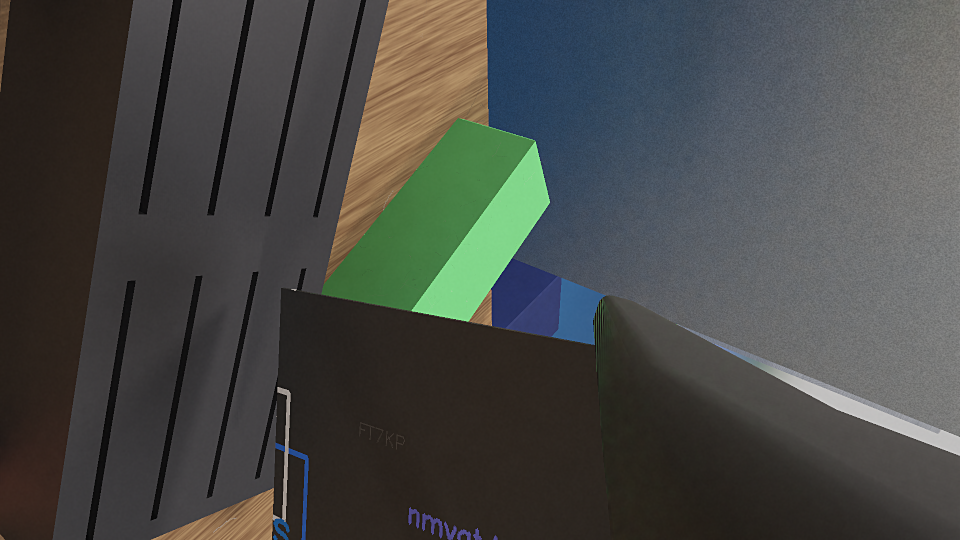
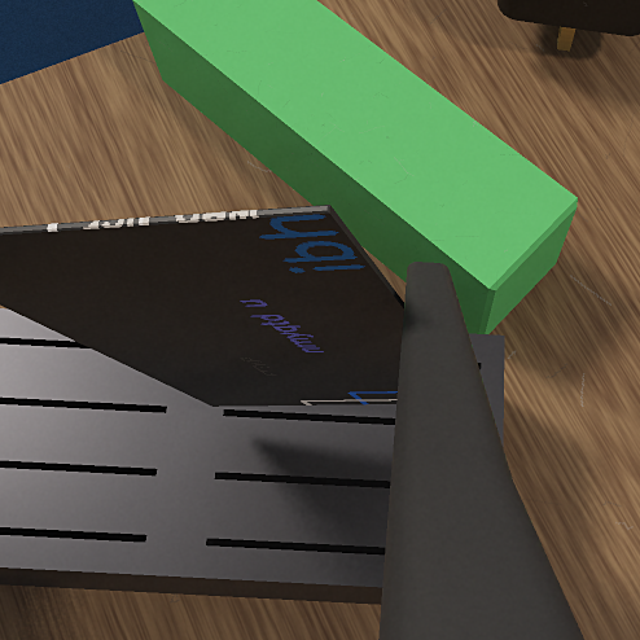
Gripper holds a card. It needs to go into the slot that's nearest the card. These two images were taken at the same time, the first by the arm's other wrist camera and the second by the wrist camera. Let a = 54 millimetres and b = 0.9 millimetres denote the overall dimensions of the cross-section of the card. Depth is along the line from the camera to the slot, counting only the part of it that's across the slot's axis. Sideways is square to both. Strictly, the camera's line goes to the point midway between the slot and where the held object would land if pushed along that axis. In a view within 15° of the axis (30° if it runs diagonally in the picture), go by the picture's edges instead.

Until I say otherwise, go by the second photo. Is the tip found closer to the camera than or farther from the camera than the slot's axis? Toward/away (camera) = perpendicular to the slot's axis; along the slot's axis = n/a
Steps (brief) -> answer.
The second photo: tip at (340, 402), slot at (351, 419)
The first photo: tip at (277, 418), slot at (231, 389)
Let g be the gap along the axis, d the offset away from the second photo's camera, and s the offset to the right in the second photo
s ≈ -1.7 mm
In the second photo it looks 3.5 mm out along the axis: 0.29 g + 0.96 d + 0.01 s = 3.5
In the first photo it looks 10.9 mm out along the axis: 0.75 g + 0.42 d + 0.5 s = 10.9
Solving: g = 16.4 mm, d = -1.3 mm
Final answer: closer

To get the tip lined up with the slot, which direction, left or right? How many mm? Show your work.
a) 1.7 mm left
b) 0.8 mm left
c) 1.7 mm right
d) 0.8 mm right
Tip at (340, 402), slot at (351, 419)
Gap along the axis ≈ 16.3 mm
Pushed straight in, it lands at (344, 426)
Its miss has a component of 8.1 px left
Scale that way ≈ 4.72 px/mm
Offset = 8.1 / 4.72 = 1.7 mm
Final answer: c

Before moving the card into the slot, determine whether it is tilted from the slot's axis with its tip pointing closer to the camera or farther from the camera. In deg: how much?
2 deg farther

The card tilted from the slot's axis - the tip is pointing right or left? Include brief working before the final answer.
Tip at (340, 402)
50 mm back along its center line: (230, 326)
If it were straight, that would be at (320, 295)
The difference has a component of 93.7 px left
At about 7.08 px/mm, that's 93.7 / 7.08 = 13.2 mm
Its back end leans asin(13.2 / 50) = 15° that way, so its tip points right
Final answer: right
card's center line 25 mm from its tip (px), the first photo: (363, 450)
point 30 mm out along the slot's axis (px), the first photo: (329, 453)
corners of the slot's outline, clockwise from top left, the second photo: (227, 409), (475, 422), (475, 429), (226, 416)
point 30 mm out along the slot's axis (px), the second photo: (344, 371)
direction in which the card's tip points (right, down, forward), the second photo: [0.23, 0.27, 0.93]
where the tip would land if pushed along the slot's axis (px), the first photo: (226, 385)

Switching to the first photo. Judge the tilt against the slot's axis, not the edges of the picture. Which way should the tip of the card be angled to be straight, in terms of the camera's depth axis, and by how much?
Toward the camera, 13°

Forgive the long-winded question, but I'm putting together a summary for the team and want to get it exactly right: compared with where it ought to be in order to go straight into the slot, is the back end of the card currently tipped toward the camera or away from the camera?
Toward
